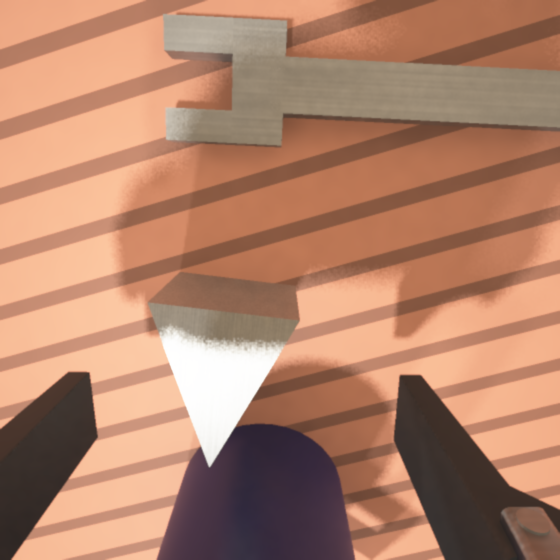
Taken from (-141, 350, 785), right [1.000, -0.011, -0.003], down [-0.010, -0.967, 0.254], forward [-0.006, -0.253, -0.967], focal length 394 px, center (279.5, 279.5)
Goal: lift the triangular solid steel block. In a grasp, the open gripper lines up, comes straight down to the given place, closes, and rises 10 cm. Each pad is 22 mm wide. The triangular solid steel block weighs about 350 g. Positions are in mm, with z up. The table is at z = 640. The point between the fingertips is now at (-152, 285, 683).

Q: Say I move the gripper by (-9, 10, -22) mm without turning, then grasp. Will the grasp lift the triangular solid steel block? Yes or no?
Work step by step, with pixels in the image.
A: Open fingertips: (92, 343) and (352, 346)
Their height above the table: 21 mm
Way in: clear.
The fingers overlap it by 16 mm from their tips.
Width at the pads: 37 mm
Once gripped, the pads press on it about 20° from head-on.
Weight: about 350 g
Center of mass: (227, 342), 1 mm horizontally from the middle of where it's gripped
The pads can hold that.
Answer: Yes

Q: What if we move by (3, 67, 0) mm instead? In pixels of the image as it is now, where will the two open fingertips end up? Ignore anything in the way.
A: (72, 166) and (426, 169)
